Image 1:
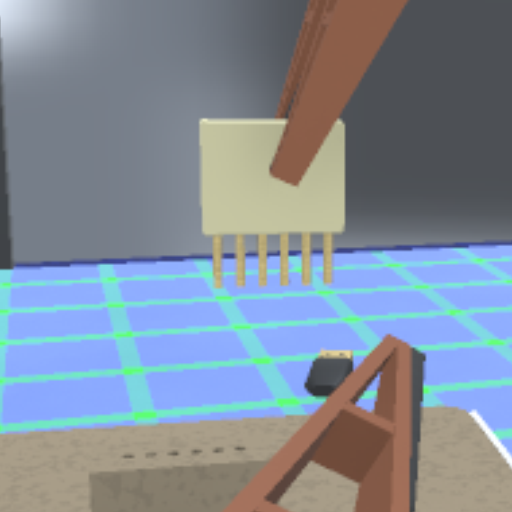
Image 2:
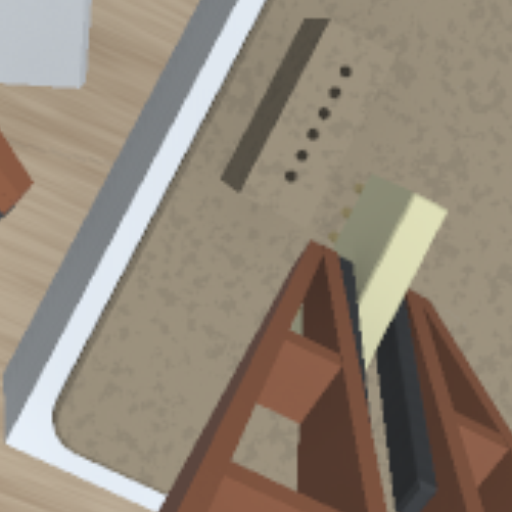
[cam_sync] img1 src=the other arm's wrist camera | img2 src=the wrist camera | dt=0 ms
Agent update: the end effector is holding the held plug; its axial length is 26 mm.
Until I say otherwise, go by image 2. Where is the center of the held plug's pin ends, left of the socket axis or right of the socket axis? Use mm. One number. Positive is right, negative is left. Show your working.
Leading end at (327, 248), socket at (318, 123)
Gap along the axis ≈ 26.8 mm
Pushed straight in, it lands at (283, 217)
Its miss has a component of 34.7 px left
Scale that way ≈ 6.6 px/mm
Offset = 34.7 / 6.6 = 5.3 mm
=> -5.3

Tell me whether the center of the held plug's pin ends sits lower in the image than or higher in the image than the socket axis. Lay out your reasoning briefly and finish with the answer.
Leading end at (327, 248), socket at (318, 123)
Gap along the axis ≈ 26.8 mm
Pushed straight in, it lands at (283, 217)
Its miss has a component of 92.4 px down in the image
Scale that way ≈ 6.73 px/mm
Offset = 92.4 / 6.73 = 13.7 mm
=> Lower
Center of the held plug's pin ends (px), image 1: (273, 285)
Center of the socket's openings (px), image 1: (185, 452)
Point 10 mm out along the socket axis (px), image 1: (183, 393)
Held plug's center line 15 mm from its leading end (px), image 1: (273, 193)
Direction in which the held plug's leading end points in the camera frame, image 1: [-0.03, 0.97, 0.23]
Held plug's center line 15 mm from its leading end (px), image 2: (358, 271)
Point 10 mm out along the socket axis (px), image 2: (335, 129)
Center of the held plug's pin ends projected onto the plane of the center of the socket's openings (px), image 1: (274, 441)

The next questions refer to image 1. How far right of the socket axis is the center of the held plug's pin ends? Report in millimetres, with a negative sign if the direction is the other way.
14.5

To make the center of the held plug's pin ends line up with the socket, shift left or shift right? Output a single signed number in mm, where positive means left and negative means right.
14.5
